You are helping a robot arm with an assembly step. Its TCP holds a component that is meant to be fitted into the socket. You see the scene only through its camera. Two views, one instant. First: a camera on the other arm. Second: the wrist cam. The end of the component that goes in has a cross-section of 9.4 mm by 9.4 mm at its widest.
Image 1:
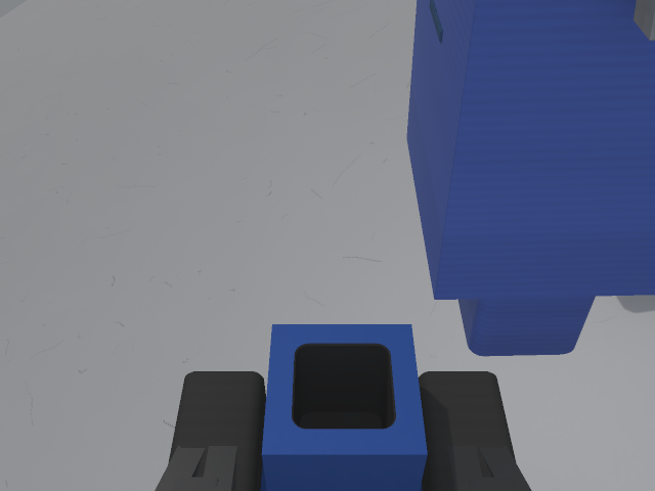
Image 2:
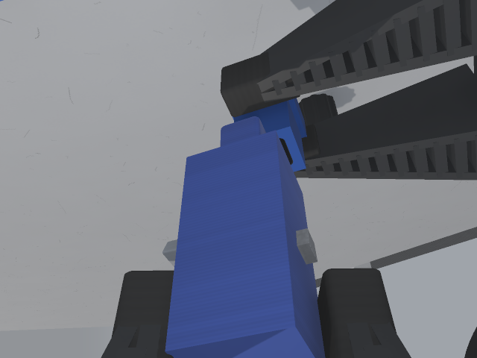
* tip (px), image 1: [511, 315]
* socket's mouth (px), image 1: [343, 383]
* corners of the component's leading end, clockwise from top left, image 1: [455, 281], [547, 279], [573, 354], [471, 356]
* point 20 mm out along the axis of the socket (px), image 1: [347, 240]
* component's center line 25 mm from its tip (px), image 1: [579, 70]
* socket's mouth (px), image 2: [270, 156]
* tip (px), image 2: [245, 135]
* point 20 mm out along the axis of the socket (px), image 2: [274, 211]
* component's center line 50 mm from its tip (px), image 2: [251, 341]
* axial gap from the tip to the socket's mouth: 9 mm
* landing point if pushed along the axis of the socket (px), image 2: [245, 112]
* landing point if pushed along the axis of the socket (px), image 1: [493, 371]
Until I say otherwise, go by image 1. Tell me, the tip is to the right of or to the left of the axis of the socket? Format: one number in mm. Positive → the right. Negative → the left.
15
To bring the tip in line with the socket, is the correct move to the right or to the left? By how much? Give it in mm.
left, 15 mm
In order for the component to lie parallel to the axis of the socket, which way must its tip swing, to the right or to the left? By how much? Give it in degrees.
left, 1°
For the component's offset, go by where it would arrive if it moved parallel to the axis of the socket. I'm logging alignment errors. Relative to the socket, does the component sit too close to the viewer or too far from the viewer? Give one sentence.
It sits too far from the viewer.
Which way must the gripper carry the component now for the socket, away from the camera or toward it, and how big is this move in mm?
Toward the camera, 5 mm.
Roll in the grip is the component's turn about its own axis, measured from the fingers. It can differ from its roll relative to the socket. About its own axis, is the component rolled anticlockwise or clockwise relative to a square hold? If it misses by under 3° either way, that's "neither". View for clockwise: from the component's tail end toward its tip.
anticlockwise
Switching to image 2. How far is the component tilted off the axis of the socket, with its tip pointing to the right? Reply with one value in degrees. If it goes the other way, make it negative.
0
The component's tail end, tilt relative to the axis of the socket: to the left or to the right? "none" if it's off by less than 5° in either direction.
none
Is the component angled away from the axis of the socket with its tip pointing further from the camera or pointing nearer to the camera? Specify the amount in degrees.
nearer, 1°
